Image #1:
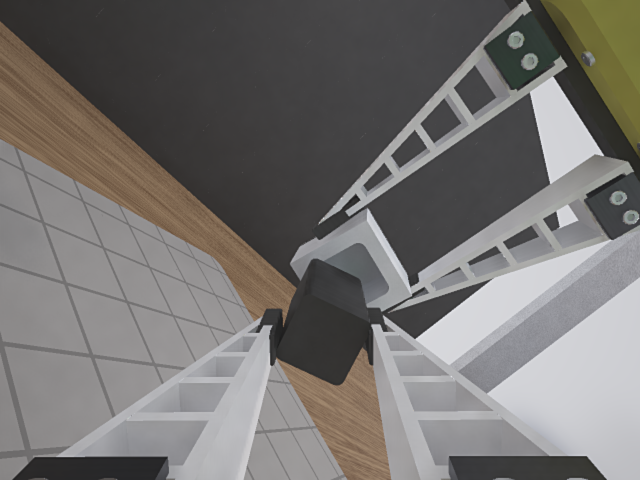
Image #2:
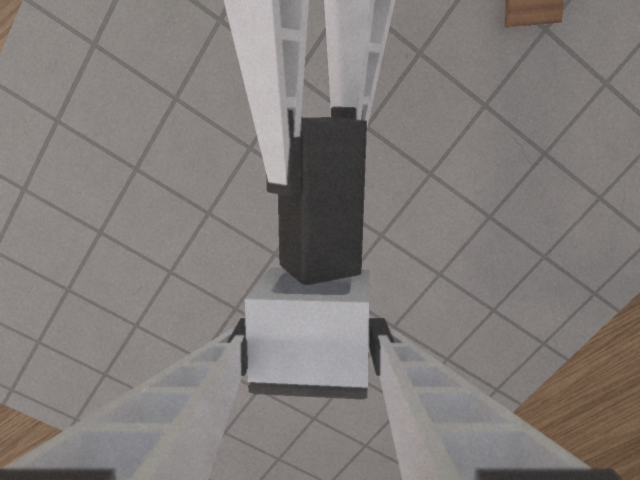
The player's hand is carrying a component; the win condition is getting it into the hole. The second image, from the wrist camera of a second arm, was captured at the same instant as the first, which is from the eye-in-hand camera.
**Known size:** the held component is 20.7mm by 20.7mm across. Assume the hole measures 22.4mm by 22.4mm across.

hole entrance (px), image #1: [350, 279]
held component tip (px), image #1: [325, 292]
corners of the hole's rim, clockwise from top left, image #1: [309, 269], [361, 239], [392, 290], [340, 317]
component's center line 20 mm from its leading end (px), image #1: [324, 309]
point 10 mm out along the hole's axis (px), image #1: [349, 289]
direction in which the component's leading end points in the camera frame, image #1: [0.02, -0.17, 0.99]
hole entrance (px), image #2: [313, 282]
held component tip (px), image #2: [319, 268]
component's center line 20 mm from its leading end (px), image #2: [319, 207]
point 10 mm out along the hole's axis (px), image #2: [313, 249]
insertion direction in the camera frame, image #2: [0.01, 0.98, 0.19]
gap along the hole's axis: 0.16 cm
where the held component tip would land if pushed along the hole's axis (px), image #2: [319, 273]
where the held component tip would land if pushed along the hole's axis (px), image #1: [326, 291]
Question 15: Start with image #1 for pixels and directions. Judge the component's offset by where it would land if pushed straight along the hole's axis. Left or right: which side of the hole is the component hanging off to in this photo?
left
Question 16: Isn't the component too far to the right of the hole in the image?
No
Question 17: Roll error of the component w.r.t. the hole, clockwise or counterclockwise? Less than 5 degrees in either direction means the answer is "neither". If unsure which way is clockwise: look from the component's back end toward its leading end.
counterclockwise
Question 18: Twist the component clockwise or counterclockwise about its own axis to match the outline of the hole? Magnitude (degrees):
33 degrees clockwise
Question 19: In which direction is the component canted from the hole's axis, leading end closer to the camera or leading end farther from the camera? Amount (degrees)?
5 degrees farther
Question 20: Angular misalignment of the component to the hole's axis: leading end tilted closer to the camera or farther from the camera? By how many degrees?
5 degrees farther
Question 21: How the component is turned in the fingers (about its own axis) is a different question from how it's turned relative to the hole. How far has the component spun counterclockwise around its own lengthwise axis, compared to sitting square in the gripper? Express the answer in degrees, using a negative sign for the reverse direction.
-27
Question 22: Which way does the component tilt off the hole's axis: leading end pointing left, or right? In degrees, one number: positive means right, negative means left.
-4
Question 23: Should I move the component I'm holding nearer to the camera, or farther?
I should move it nearer.
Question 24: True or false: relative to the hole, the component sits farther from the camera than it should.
True
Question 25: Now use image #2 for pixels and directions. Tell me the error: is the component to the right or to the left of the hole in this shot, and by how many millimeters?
To the right, 1.8 millimeters
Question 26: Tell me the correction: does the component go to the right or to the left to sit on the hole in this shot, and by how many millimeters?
To the left, 1.8 millimeters
